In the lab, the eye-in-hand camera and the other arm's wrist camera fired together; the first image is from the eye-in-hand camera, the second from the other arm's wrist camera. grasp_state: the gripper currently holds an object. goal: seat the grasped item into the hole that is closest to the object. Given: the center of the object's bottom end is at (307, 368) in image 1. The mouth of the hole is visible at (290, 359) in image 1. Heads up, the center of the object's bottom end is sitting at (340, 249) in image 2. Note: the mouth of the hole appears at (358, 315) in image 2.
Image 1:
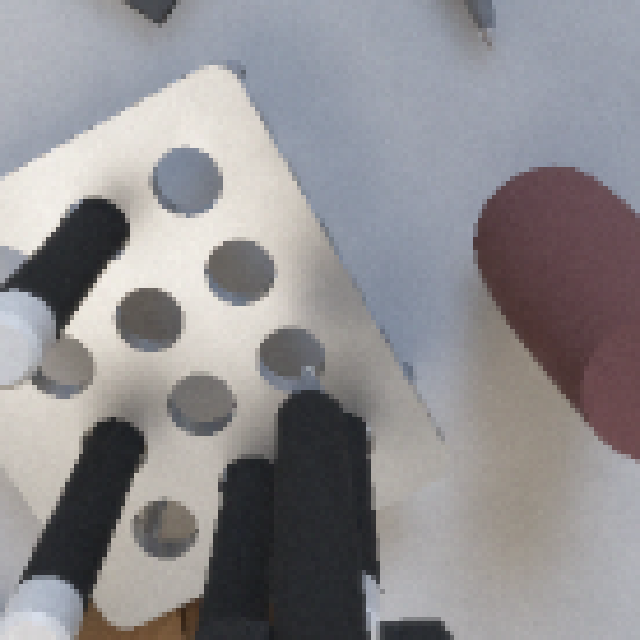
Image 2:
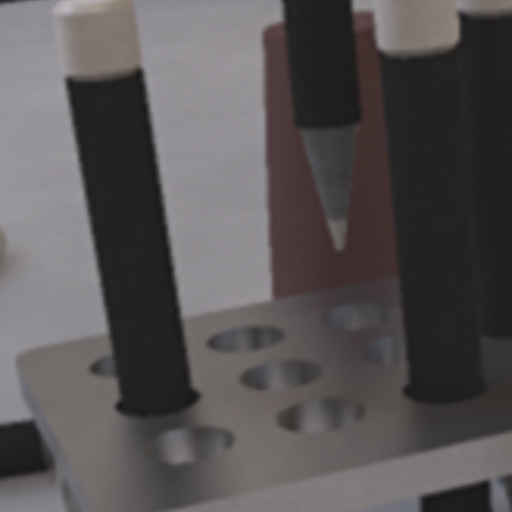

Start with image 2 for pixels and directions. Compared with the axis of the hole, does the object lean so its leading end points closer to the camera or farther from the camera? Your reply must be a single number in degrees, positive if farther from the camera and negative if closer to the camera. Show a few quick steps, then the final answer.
If it were straight, the object would be seen about 74° from end-on
It's seen about 76° from end-on
Its tail end leans 76 - 74 = 2° farther from the camera, so its leading end points closer to the camera
Answer: -2
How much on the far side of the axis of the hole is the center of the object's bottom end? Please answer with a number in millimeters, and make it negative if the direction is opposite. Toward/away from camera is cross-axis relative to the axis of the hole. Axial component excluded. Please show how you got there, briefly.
Image 2: leading end at (340, 249), hole at (358, 315)
Image 1: leading end at (307, 368), hole at (290, 359)
Let g be the gap along the axis, d the offset away from image 2's camera, and s the offset to the right in image 2
s ≈ -1.8 mm
In image 2 it looks 10.7 mm out along the axis: 0.95 g + 0.31 d = 10.7
In image 1 it looks 3.0 mm across the axis (right is positive): 0.96 d + 0.27 s = 3.0
Solving: g = 10.1 mm, d = 3.6 mm
Answer: 3.6
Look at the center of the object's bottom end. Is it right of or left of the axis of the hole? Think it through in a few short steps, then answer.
Leading end at (340, 249), hole at (358, 315)
Gap along the axis ≈ 10.0 mm
Pushed straight in, it lands at (346, 310)
Its miss has a component of 11.1 px left
Scale that way ≈ 6.22 px/mm
Offset = 11.1 / 6.22 = 1.8 mm
Answer: Left
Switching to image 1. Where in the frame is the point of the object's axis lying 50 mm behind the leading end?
(315, 531)
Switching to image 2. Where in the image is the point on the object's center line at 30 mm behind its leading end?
(321, 54)
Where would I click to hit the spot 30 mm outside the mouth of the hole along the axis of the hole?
(339, 126)
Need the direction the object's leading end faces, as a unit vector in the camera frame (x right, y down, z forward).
[0.08, 0.90, 0.42]
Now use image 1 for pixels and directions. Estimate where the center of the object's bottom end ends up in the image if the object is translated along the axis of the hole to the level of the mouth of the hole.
(308, 346)
